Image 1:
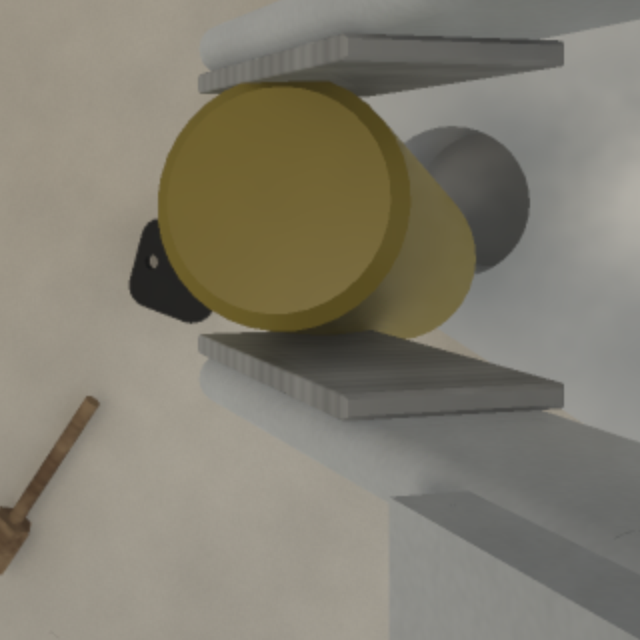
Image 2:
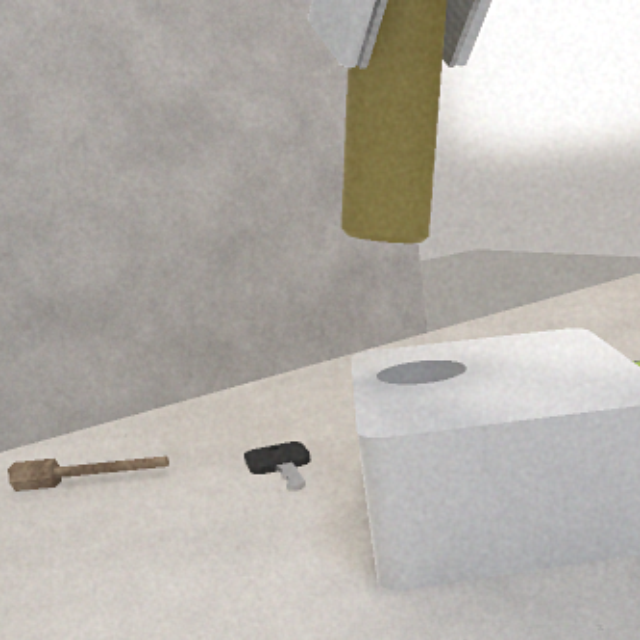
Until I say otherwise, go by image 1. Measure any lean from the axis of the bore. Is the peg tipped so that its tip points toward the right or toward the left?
Its tip points toward the left.
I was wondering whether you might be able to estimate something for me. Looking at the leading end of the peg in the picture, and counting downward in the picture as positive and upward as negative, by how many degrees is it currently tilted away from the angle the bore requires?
+8°
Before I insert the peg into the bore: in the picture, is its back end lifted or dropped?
Lifted
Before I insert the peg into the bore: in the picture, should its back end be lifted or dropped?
Dropped
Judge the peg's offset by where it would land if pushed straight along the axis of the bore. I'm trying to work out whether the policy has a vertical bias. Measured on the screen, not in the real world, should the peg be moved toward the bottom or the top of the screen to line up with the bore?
Top
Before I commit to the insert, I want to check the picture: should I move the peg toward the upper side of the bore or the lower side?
Move it toward the upper side in the picture.
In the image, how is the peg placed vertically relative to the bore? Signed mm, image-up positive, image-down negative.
-8.7 mm
